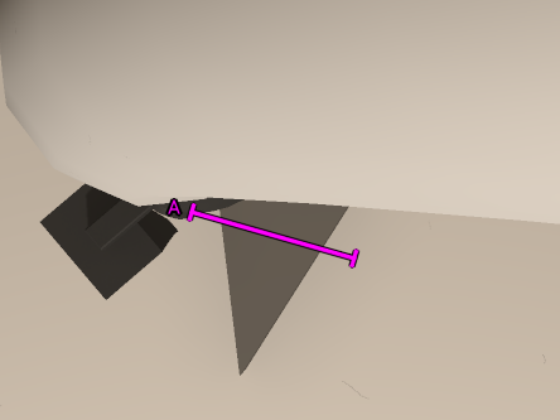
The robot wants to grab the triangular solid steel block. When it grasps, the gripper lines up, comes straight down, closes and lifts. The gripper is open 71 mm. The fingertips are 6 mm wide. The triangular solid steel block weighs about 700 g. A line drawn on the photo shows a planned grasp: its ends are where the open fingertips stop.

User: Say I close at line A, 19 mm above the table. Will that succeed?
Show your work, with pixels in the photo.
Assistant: Open fingertips: (191, 212) and (354, 258)
Way in: clear.
The fingers overlap it by 13 mm from their tips.
Width at the pads: 45 mm
Once gripped, the pads press on it about 20° from head-on.
Weight: about 700 g
Center of mass: (274, 235), 1 mm horizontally from the middle of where it's gripped
The pads can hold that.
Answer: Yes.
